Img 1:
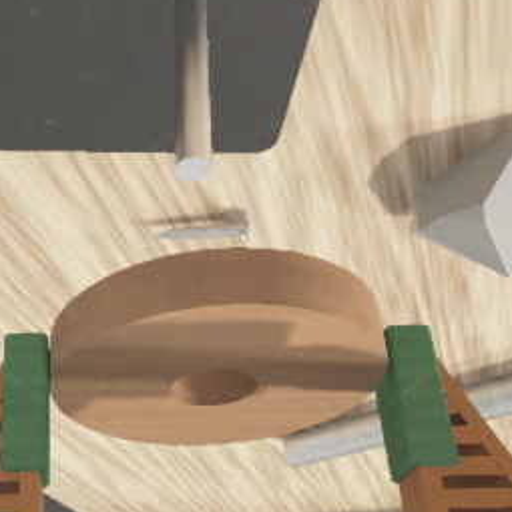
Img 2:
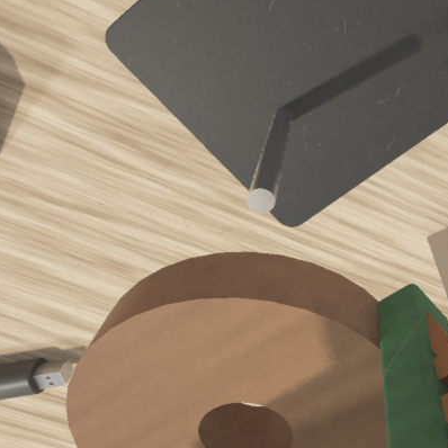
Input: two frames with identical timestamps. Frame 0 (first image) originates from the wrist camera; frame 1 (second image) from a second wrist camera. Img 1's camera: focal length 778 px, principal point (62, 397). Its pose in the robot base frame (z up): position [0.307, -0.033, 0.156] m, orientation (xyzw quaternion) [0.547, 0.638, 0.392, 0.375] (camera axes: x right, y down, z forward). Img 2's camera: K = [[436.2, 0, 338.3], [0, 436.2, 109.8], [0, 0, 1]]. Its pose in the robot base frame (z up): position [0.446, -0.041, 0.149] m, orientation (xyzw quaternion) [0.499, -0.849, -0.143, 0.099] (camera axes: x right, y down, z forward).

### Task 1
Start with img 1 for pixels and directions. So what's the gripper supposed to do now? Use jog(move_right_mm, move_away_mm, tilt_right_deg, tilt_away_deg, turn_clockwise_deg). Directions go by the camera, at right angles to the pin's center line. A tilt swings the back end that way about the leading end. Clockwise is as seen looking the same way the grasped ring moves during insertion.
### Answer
jog(-1.6, 7.6, -3, -1, 0)
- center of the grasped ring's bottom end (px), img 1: (208, 338)
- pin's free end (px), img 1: (193, 169)
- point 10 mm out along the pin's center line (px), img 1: (194, 217)
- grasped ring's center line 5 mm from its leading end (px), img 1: (211, 370)
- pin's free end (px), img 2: (260, 201)
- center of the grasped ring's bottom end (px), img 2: (257, 377)
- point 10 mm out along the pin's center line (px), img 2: (253, 228)
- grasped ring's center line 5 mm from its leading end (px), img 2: (250, 412)
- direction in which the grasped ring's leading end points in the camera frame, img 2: [0.02, -0.36, 0.93]
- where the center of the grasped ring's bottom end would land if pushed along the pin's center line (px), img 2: (282, 225)
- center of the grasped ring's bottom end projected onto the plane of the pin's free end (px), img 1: (202, 136)
